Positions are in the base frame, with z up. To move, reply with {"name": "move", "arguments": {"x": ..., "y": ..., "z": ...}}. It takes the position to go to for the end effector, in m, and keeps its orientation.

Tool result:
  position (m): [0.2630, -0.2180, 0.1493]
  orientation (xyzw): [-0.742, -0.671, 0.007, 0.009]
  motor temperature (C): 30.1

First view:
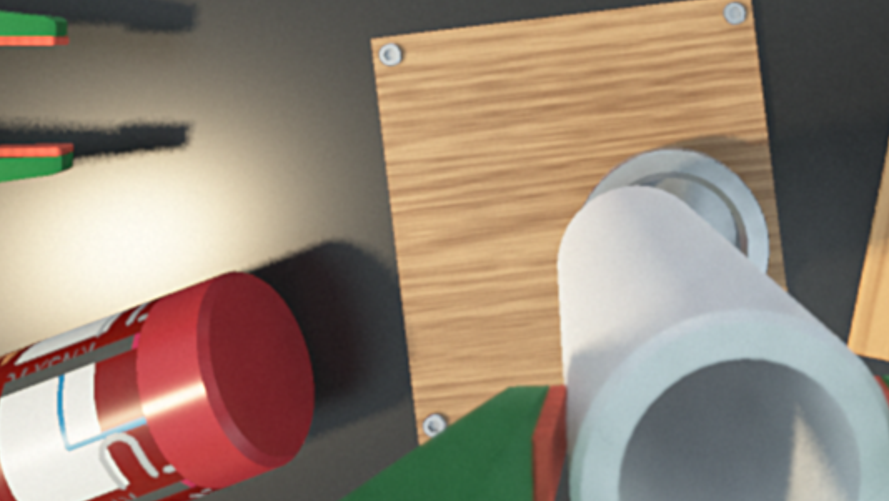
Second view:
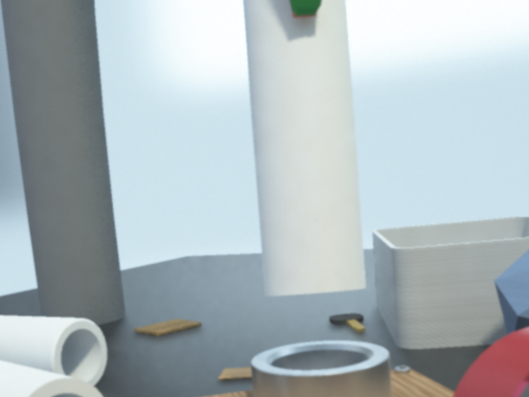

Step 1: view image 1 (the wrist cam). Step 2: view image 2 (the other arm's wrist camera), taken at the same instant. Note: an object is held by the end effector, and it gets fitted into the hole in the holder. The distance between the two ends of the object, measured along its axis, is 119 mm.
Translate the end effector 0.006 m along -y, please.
{"name": "move", "arguments": {"x": 0.2630, "y": -0.2240, "z": 0.1493}}
